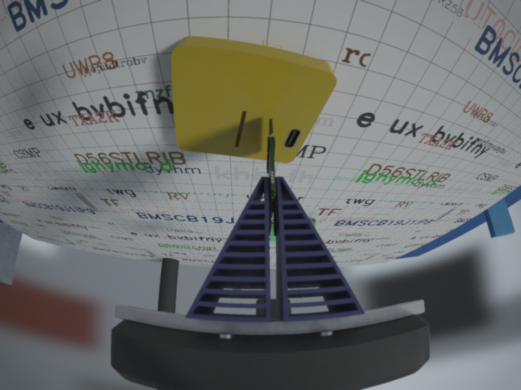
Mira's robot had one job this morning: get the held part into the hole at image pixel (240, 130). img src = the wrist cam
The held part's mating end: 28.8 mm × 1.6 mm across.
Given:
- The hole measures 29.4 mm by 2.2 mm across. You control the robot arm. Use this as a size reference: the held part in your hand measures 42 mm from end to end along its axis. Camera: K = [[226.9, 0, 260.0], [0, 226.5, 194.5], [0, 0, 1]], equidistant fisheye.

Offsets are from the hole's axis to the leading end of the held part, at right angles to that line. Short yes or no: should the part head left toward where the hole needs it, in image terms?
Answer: Yes
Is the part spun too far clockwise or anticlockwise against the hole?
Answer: anticlockwise
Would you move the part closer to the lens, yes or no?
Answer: Yes
